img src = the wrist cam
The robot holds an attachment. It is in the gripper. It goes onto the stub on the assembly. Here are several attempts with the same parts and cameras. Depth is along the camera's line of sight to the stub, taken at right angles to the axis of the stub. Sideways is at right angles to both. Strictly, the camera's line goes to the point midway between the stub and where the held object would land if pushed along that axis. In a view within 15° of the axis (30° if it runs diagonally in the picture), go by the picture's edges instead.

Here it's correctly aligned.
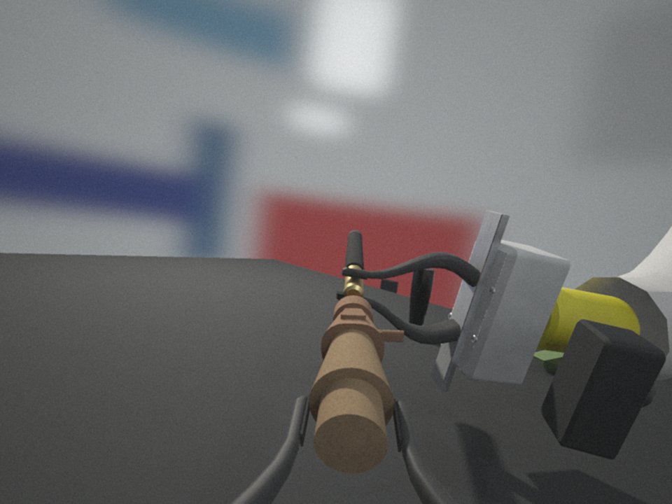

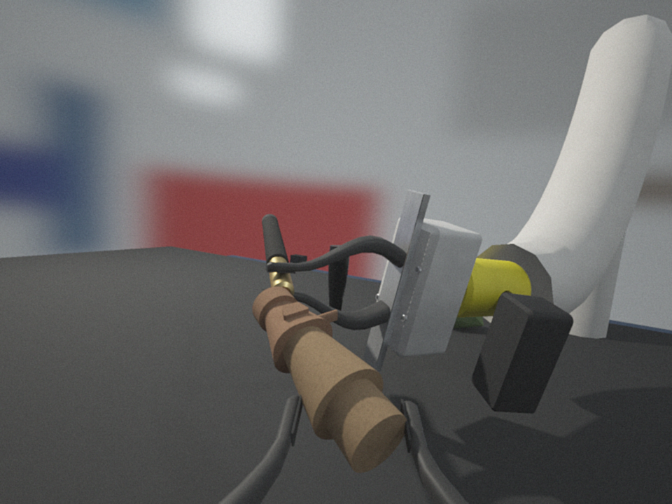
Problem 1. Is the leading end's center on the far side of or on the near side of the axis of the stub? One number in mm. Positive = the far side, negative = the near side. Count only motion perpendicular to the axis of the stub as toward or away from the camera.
-2.3
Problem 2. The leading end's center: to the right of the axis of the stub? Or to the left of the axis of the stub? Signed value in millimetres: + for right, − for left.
-6.3
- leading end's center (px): [272, 304]
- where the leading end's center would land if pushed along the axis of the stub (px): [270, 291]

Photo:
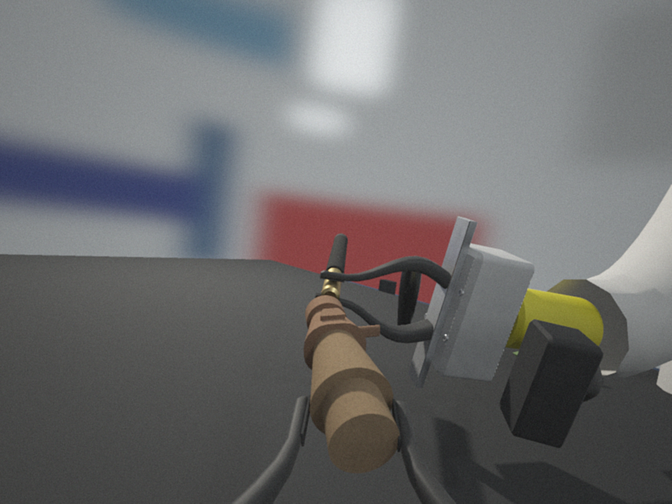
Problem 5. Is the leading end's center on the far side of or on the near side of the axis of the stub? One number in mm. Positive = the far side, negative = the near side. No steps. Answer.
-6.4
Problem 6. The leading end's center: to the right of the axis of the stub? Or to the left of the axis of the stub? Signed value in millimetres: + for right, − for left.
-1.4
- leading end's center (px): [324, 313]
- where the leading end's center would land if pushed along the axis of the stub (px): [329, 287]

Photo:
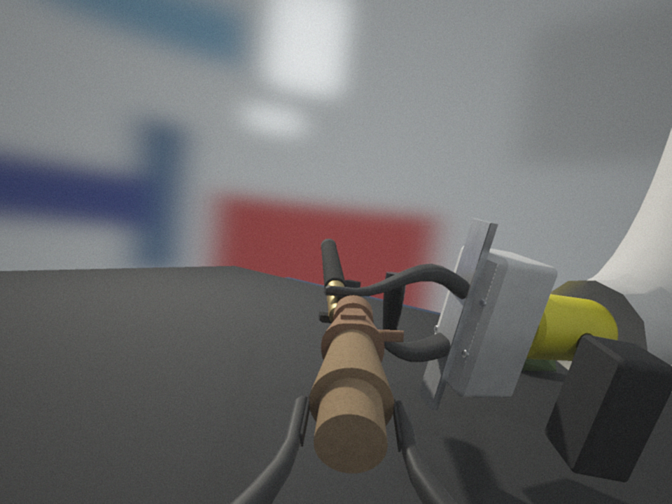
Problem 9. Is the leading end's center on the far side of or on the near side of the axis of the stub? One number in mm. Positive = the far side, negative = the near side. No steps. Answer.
-1.7
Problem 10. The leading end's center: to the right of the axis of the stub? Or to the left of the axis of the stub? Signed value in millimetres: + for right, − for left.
7.2
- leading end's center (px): [353, 312]
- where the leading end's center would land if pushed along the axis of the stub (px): [353, 311]

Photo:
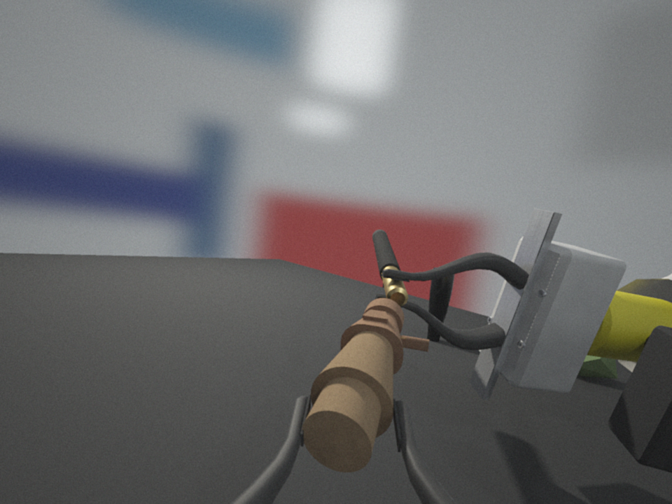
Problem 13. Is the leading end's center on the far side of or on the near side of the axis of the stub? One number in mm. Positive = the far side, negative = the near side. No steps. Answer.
1.1
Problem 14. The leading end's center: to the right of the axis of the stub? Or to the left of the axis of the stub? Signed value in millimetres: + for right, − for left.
-8.8
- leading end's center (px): [384, 315]
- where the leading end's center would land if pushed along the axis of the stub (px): [382, 303]

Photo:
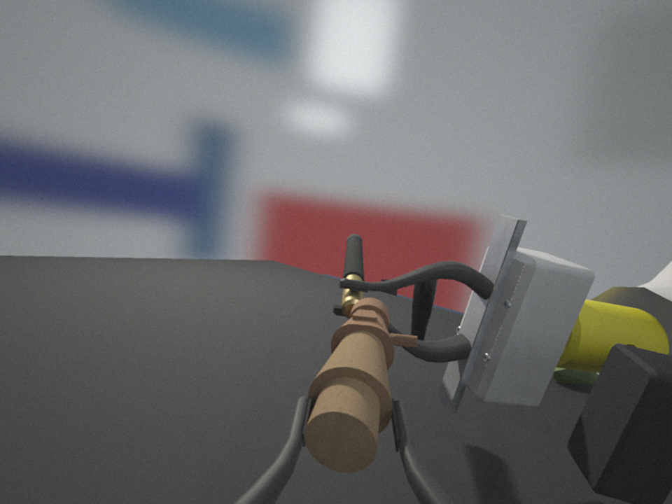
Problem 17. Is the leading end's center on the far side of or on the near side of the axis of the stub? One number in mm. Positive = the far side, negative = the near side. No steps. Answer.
2.0
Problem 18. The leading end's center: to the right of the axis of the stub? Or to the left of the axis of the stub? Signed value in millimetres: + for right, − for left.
9.1
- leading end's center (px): [370, 315]
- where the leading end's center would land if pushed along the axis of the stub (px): [370, 314]

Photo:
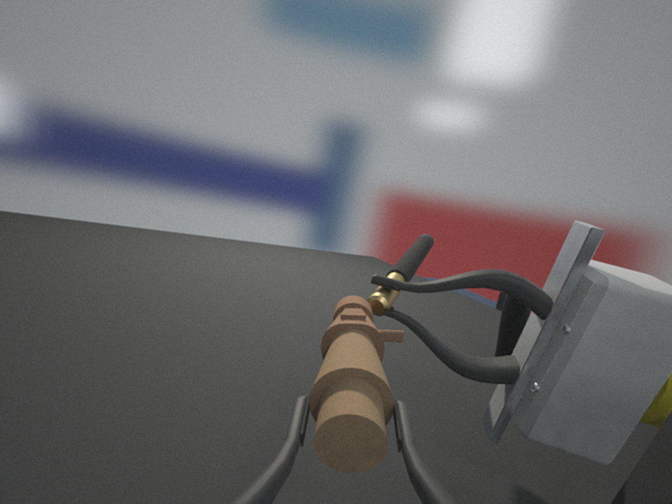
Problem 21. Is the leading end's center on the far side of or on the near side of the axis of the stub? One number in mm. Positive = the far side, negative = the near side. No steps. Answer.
8.9
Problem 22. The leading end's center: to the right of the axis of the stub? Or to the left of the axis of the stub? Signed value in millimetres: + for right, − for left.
-7.4
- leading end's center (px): [353, 312]
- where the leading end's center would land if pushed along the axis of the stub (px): [356, 309]

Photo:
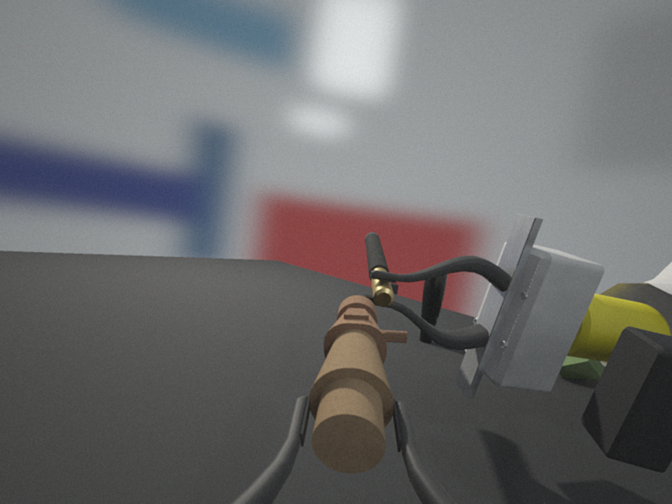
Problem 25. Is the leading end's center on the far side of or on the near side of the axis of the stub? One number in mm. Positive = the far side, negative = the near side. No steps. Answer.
-1.9
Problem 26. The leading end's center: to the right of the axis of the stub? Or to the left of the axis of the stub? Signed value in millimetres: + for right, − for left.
-15.1
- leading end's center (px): [357, 312]
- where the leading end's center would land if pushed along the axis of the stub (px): [357, 298]
